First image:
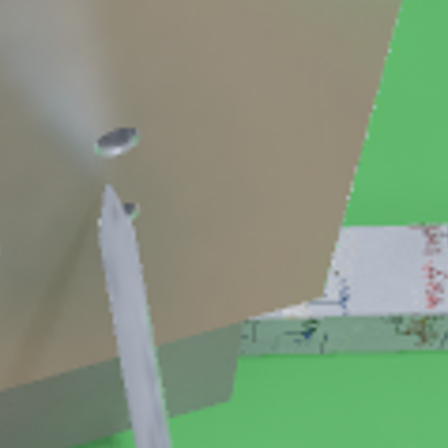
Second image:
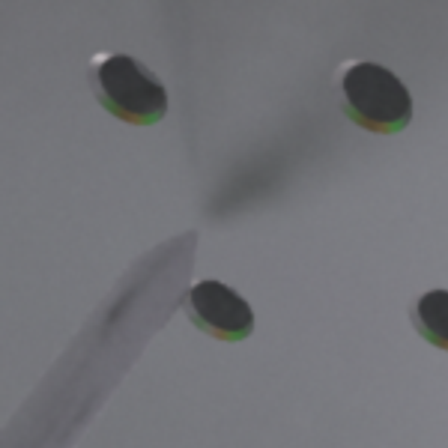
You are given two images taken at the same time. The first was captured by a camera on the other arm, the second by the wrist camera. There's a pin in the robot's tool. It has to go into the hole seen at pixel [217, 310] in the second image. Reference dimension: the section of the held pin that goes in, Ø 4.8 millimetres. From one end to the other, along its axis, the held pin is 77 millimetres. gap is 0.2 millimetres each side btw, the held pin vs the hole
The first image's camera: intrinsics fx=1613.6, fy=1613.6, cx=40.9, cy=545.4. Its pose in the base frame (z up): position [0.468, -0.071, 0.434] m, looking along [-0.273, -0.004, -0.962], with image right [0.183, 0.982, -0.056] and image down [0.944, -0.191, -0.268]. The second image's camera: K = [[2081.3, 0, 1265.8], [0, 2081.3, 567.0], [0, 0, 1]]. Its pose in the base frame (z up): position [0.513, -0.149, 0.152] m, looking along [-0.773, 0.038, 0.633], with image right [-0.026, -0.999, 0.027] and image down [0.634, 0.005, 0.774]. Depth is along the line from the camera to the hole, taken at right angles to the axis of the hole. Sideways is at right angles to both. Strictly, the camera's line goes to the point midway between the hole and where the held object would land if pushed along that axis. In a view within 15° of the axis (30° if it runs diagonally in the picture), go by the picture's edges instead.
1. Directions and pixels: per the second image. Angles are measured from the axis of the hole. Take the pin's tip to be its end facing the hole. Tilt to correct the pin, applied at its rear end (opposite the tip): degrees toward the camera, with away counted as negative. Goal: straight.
-6°
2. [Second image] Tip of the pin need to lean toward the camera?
Yes
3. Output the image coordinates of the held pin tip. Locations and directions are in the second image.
x=194, y=231
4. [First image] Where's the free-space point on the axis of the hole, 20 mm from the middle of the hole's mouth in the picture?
x=162, y=277
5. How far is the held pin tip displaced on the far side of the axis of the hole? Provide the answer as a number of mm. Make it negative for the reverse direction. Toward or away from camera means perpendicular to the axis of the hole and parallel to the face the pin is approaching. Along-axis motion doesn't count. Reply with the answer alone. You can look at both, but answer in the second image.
-7
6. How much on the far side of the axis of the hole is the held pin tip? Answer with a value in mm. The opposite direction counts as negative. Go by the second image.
-7
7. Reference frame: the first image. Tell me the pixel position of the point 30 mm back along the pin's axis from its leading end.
x=144, y=391
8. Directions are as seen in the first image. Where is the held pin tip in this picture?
x=107, y=185
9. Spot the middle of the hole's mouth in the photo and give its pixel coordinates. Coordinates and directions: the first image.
x=117, y=142
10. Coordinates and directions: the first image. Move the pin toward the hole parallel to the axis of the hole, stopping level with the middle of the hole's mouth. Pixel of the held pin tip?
x=105, y=177
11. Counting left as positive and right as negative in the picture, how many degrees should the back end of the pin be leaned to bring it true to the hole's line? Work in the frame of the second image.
5°
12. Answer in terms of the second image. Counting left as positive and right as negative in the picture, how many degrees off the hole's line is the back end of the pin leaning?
-5°
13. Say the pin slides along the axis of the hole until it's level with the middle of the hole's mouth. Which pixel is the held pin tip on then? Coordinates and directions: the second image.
x=202, y=224
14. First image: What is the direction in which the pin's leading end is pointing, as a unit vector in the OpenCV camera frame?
[-0.15, -0.95, 0.27]
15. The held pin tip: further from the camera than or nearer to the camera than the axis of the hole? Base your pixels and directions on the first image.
Further
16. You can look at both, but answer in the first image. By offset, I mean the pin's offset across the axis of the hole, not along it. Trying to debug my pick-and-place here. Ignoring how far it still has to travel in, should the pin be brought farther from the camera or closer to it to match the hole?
Closer
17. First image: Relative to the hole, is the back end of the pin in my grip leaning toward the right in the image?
No
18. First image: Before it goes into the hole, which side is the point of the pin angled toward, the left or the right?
It's angled toward the right.
